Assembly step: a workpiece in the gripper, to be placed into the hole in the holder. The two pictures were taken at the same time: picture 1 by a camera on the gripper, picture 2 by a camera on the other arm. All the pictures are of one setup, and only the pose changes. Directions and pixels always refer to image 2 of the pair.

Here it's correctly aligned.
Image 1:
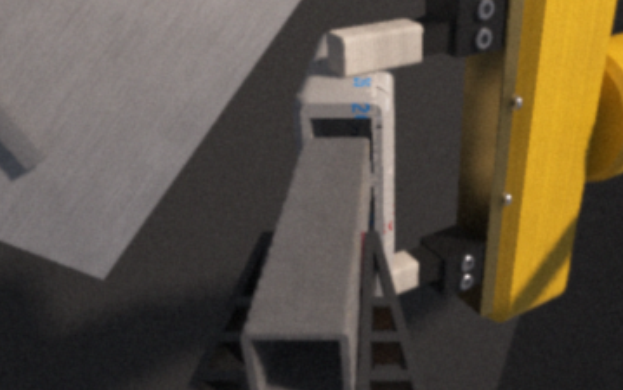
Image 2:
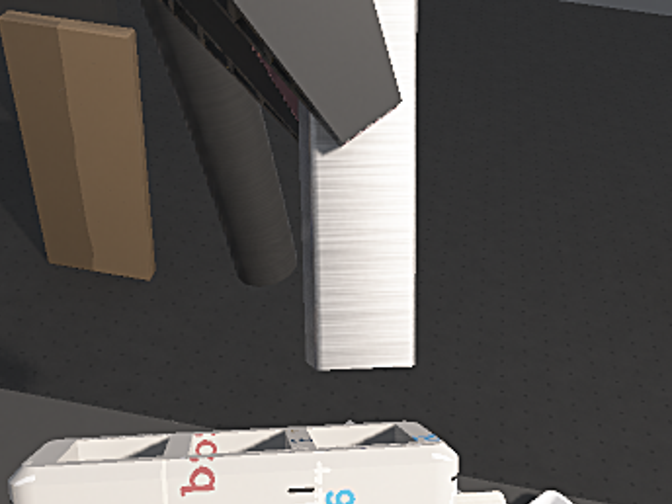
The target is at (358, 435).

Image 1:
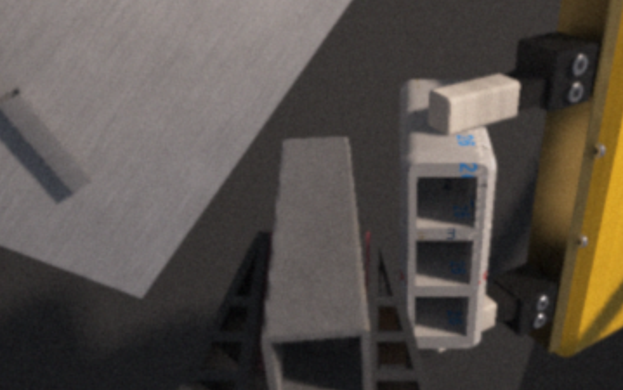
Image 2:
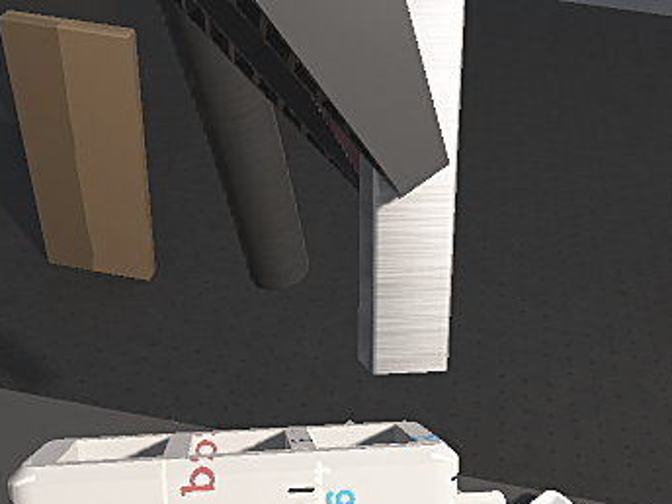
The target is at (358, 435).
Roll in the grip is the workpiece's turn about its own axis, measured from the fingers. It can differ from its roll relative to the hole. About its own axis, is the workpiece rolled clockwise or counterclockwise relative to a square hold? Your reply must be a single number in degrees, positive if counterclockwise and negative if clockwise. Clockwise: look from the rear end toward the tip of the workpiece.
0.0

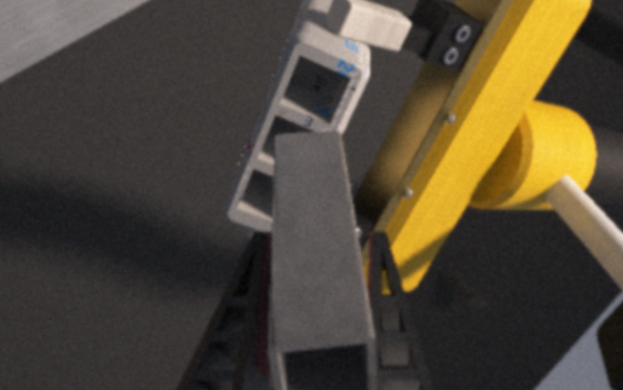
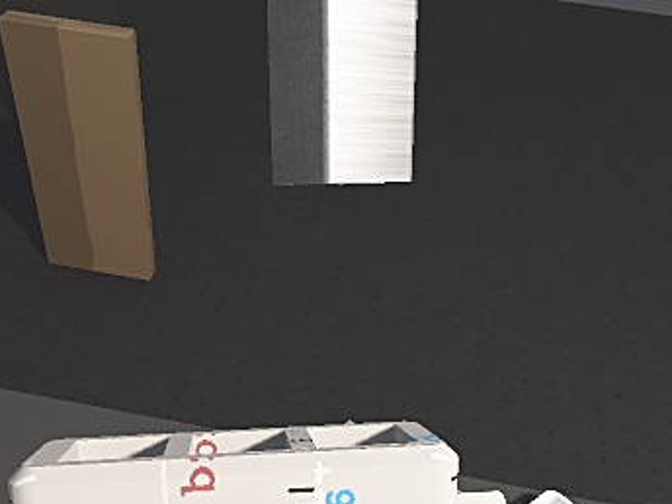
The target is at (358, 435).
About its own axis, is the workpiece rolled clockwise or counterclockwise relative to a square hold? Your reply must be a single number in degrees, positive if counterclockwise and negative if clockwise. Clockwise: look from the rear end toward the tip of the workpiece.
-0.3

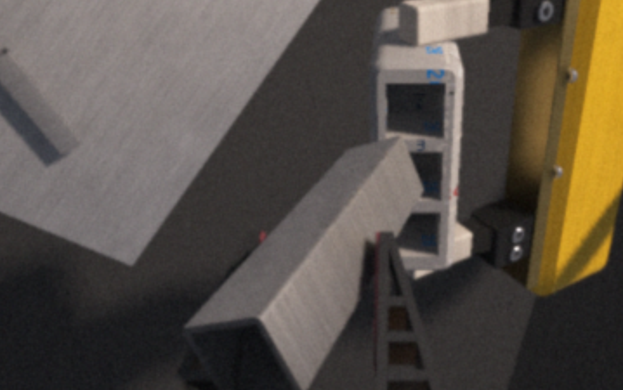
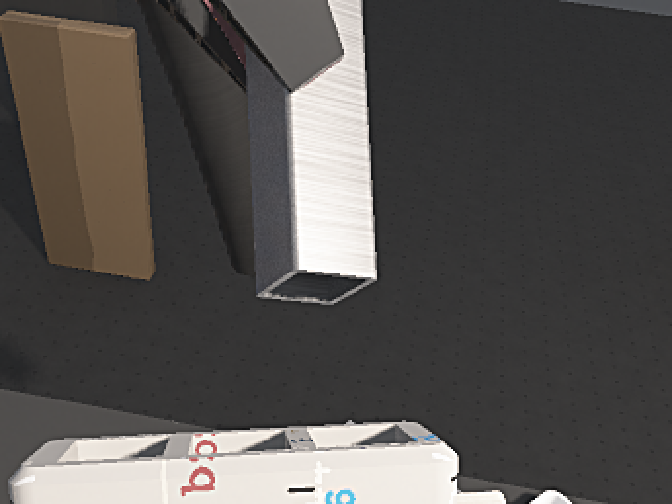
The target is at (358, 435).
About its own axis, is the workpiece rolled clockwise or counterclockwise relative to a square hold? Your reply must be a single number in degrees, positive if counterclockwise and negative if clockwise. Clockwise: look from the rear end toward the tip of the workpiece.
22.6
